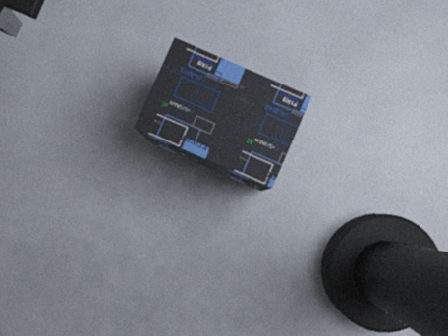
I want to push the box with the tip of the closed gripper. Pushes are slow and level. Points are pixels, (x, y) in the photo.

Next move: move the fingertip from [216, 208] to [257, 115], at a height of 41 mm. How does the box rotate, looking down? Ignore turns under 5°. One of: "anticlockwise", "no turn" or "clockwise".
anticlockwise
